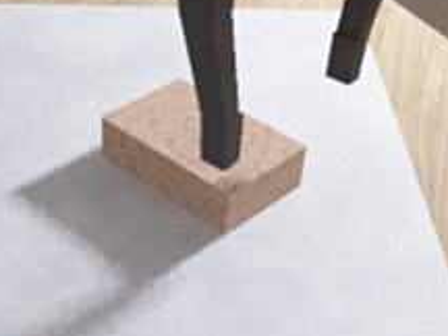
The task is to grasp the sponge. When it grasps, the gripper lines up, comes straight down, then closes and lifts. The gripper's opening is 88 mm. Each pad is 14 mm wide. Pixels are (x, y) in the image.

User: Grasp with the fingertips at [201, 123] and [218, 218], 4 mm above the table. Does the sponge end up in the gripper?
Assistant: No.
